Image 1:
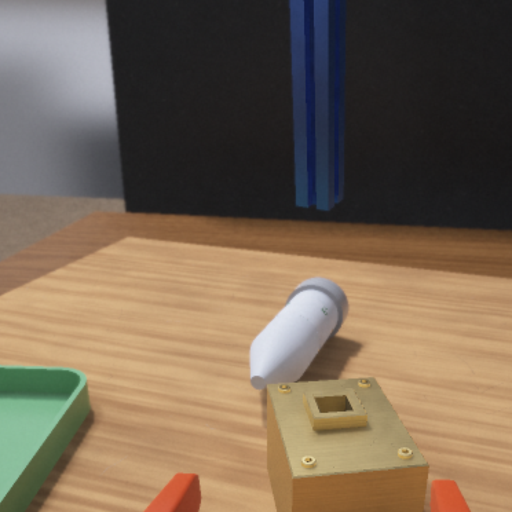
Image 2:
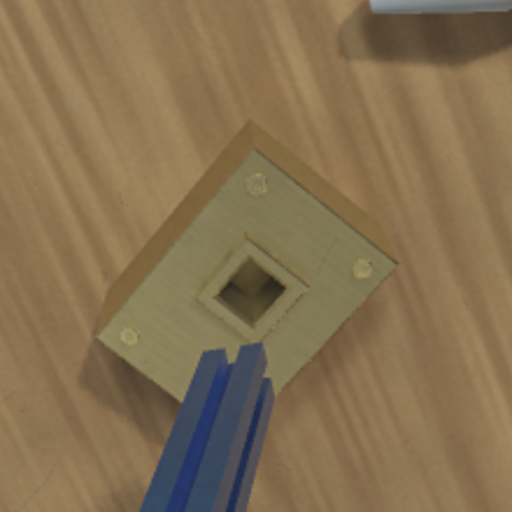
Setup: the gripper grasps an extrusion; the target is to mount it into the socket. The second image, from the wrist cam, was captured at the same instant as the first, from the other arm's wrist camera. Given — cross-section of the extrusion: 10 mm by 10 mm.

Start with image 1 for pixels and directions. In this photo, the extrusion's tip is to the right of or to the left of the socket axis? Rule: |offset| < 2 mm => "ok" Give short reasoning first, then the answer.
Tip at (320, 202), socket at (334, 402)
Gap along the axis ≈ 64.6 mm
Pushed straight in, it lands at (313, 400)
Its miss has a component of 21.4 px left
Scale that way ≈ 3.08 px/mm
Offset = 21.4 / 3.08 = 6.9 mm
Final answer: left
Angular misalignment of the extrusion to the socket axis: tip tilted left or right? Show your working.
Tip at (320, 202)
30 mm back along its center line: (319, 90)
If it were straight, that would be at (324, 88)
The difference has a component of 4.6 px left
At about 3.86 px/mm, that's 4.6 / 3.86 = 1.2 mm
Its back end leans asin(1.2 / 30) = 2° that way, so its tip points right
Final answer: right
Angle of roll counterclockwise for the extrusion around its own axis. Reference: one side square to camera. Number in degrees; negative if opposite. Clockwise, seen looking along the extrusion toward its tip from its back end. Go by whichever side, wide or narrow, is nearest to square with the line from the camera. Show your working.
Across its tip, its midline runs from (304, 199) to (336, 204)
Square to the camera, that would run from (302, 202) to (337, 201)
So it's rolled about 26° clockwise
Final answer: -26
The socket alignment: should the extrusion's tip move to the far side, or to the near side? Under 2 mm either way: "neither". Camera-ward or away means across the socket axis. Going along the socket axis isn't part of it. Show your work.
Image 1: tip at (320, 202), socket at (334, 402)
Image 2: tip at (239, 374), socket at (252, 292)
Let g be the gap along the axis, d the offset away from image 1's camera, and s the offset to the right in image 1
s ≈ -7.0 mm
In image 1 it looks 55.7 mm out along the axis: 0.86 g + 0.51 d + 0.01 s = 55.7
In image 2 it looks -3.3 mm across the axis (right is positive): 0.86 d + 0.51 s = -3.3
Solving: g = 64.7 mm, d = 0.3 mm
Final answer: neither
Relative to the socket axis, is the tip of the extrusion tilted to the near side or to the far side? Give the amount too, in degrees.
far side, 9 degrees
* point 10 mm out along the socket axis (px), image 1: (335, 374)
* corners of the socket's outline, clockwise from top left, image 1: (315, 395), (346, 392), (354, 409), (322, 411)
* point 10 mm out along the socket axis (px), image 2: (253, 307)
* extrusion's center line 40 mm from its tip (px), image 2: (201, 490)
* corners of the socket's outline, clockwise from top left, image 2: (249, 259), (287, 289), (254, 325), (217, 296)
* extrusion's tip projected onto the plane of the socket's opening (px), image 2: (233, 267)
